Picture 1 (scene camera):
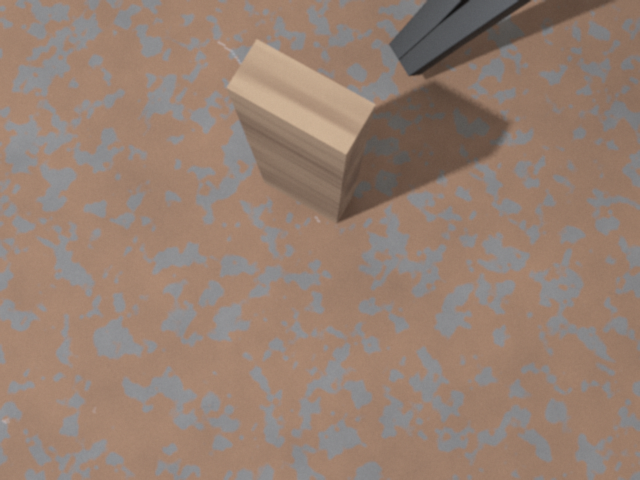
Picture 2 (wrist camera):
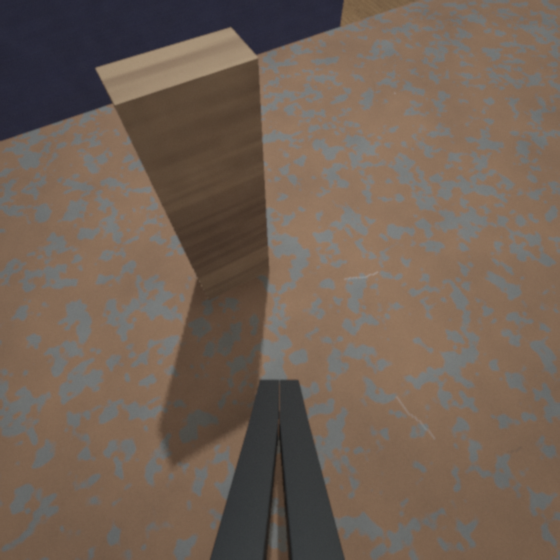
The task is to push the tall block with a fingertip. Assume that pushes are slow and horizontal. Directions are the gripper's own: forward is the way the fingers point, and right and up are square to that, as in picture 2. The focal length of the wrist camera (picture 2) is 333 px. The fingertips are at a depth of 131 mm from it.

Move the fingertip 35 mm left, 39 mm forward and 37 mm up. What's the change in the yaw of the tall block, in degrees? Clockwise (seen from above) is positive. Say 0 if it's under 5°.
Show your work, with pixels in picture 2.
The push goes from (279, 389) to (205, 267).
In picture 2, it goes mostly up.
The center of mass is at (216, 208). Projected to the push's height, it's at (230, 262).
The push's line passes left of the center of mass.
Pushing up, left of the center of mass, turns it clockwise.
Answer: 42
